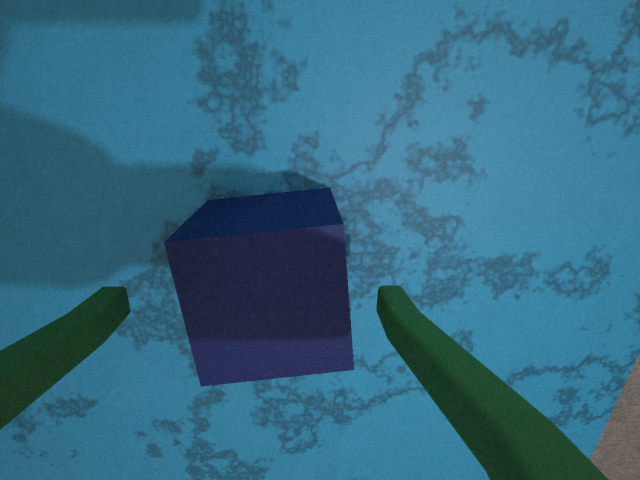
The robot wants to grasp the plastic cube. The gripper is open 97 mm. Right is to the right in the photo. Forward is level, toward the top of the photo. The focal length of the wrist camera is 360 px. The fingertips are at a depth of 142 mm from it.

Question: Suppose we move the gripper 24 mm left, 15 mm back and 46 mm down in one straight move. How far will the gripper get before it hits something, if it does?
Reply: About 25 mm

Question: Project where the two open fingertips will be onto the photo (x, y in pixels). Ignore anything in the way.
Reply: (127, 284) and (314, 283)

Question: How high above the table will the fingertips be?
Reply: 5 mm

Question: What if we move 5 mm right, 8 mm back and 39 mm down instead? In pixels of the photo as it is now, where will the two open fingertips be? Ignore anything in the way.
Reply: (176, 275) and (370, 275)

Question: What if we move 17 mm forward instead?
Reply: (120, 261) and (379, 261)

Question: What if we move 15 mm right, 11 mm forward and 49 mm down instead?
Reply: (198, 232) and (387, 233)

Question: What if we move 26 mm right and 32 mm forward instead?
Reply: (185, 219) and (449, 221)

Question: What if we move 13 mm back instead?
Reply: (134, 329) and (375, 327)

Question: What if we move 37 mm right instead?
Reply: (224, 298) and (466, 297)
